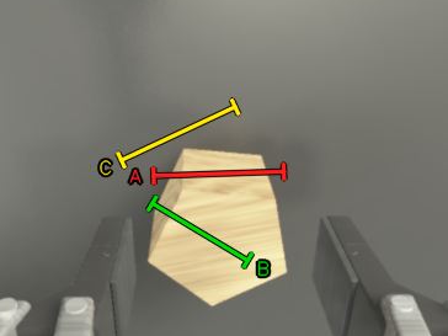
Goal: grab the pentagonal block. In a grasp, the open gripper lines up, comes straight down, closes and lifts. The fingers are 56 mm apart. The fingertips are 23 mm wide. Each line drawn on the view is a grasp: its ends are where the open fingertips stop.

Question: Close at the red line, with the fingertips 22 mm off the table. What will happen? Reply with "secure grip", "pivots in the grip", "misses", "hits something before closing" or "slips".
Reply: secure grip
